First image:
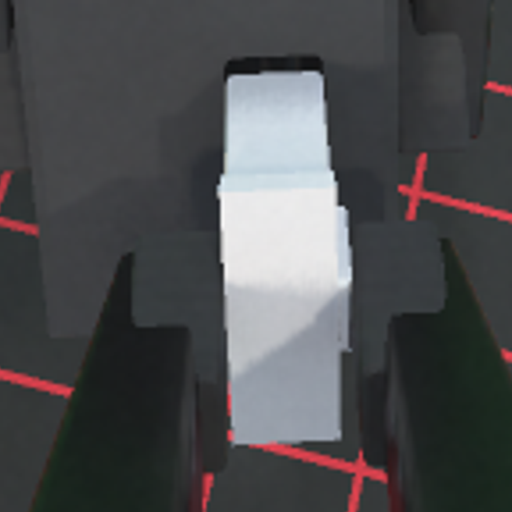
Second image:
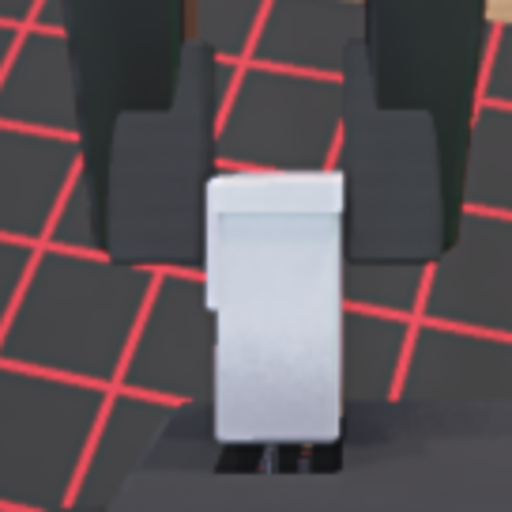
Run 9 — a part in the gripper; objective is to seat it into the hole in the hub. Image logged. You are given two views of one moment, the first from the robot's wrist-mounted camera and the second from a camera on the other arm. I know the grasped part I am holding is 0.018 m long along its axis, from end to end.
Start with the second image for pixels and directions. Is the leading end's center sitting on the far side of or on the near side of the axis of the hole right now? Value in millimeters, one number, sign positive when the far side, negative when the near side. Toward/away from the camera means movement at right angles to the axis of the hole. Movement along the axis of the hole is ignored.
0
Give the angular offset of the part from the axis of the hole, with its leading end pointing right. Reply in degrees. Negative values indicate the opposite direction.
0
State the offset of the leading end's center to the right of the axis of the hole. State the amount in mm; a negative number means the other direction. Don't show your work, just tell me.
0
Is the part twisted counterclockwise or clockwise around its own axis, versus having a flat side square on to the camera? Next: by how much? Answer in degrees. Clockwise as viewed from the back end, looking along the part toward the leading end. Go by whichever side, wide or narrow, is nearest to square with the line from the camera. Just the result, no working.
3° clockwise
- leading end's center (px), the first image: (278, 183)
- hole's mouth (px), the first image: (278, 170)
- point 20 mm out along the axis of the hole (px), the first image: (282, 322)
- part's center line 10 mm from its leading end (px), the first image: (280, 256)
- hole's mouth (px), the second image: (285, 440)
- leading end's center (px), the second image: (285, 413)
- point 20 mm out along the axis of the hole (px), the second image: (285, 176)
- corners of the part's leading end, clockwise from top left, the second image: (241, 388), (342, 387), (338, 442), (215, 443)
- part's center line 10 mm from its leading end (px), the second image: (285, 280)
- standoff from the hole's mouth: 2 mm
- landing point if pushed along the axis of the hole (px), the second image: (285, 440)
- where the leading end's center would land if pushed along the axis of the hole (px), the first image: (278, 170)
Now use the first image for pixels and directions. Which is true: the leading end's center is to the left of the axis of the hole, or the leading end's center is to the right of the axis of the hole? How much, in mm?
0 mm
